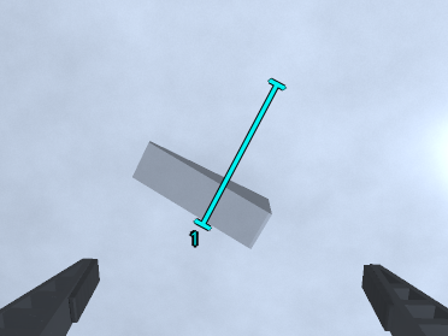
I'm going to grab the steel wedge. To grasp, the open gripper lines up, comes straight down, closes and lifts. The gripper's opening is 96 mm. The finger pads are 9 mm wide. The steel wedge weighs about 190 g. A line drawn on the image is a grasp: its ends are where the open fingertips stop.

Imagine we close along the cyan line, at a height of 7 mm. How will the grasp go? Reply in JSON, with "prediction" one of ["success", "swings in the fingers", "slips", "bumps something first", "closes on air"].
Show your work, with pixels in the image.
Open fingertips: [202, 224] and [277, 84]
Way in: clear.
The fingers overlap it by 8 mm from their tips.
Width at the pads: 24 mm
Once gripped, the pads press on it head-on.
Weight: about 190 g
Center of mass: [215, 199], 1 mm horizontally from the middle of where it's gripped
The pads can hold that.
Answer: {"prediction": "success"}
